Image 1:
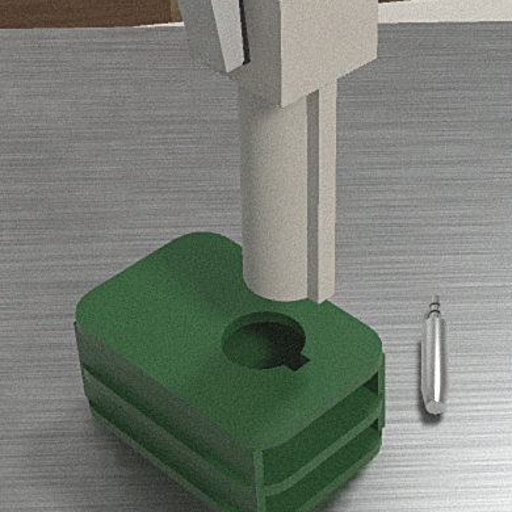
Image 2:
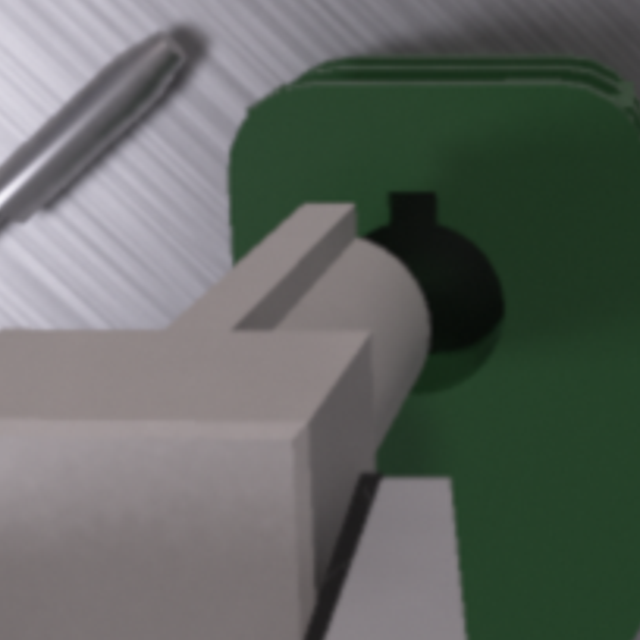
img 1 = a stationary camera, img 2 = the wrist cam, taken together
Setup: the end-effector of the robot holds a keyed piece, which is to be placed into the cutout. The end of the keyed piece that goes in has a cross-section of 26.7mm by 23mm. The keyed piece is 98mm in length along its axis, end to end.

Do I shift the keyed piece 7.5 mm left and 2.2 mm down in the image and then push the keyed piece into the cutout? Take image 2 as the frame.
No. That move goes the wrong way. Tilt the keyed piece's rear end 2 degrees right, pivoting on its tip. Shift the keyed piece 7.5 mm right and 2.2 mm down in the image. Then slide it straight in.
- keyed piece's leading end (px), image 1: [286, 277]
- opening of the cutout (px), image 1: [263, 339]
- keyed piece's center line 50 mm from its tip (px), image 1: [284, 122]
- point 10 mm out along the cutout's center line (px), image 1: [261, 312]
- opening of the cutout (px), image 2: [415, 308]
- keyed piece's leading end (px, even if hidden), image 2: [336, 326]
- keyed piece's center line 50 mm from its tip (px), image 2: [243, 444]
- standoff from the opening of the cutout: 19.3 mm
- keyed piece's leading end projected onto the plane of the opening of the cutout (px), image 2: [357, 291]
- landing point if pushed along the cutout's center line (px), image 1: [288, 329]
